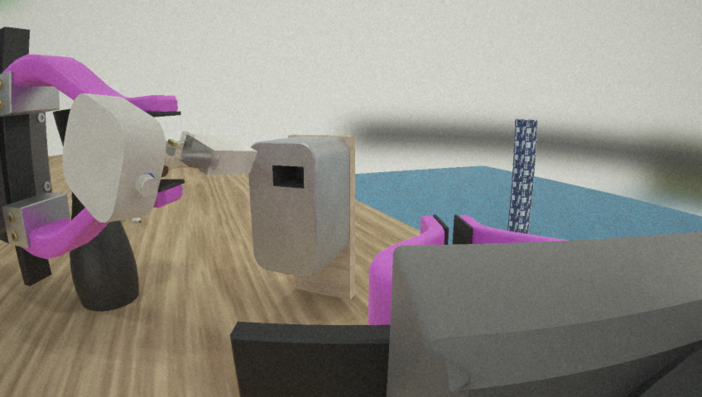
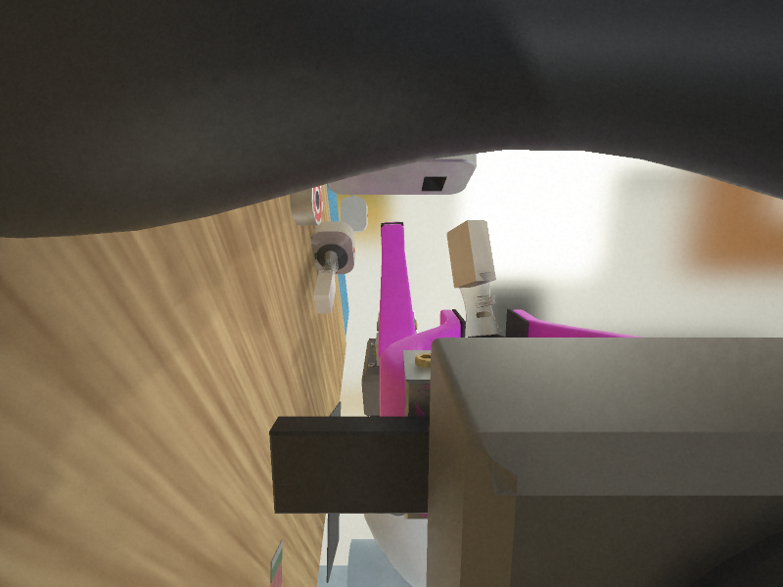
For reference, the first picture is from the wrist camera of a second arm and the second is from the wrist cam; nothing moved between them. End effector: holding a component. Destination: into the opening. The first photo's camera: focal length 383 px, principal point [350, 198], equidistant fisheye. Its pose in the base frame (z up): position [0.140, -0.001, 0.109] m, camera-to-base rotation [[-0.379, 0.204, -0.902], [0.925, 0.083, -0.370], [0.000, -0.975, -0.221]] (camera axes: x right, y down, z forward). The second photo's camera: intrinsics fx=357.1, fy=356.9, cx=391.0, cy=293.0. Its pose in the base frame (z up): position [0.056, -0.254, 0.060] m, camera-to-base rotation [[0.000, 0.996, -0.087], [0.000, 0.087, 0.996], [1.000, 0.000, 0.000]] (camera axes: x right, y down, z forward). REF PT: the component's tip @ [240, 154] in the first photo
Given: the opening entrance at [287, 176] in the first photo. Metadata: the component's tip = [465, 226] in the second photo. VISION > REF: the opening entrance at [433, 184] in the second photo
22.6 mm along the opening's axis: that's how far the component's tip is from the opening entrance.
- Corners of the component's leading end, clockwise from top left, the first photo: [231, 137], [257, 151], [250, 172], [225, 156]
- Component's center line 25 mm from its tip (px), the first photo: [197, 154]
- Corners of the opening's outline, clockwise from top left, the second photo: [424, 176], [447, 176], [441, 191], [421, 191]
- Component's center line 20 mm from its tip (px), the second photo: [472, 271]
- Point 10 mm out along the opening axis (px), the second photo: [433, 205]
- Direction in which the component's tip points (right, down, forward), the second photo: [-0.11, -0.99, 0.13]
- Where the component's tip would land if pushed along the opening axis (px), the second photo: [464, 175]
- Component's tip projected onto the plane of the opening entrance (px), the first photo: [270, 149]
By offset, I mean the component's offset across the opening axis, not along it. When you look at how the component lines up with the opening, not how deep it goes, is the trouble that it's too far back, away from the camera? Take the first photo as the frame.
Yes
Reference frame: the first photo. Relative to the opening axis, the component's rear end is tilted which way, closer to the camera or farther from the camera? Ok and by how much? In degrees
0.8° farther
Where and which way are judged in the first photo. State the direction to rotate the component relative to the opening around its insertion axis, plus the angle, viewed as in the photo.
counterclockwise, 21.7°
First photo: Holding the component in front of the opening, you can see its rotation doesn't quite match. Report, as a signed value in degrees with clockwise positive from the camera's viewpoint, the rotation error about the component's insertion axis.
+21.7 degrees
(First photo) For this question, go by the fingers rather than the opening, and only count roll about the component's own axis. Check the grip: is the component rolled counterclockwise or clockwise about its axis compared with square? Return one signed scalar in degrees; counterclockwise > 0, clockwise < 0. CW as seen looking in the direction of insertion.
-21.6
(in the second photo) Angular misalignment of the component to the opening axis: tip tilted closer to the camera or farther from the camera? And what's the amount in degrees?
1.3° farther
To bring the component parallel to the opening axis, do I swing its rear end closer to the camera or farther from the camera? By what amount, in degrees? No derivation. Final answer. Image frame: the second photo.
1.3° farther
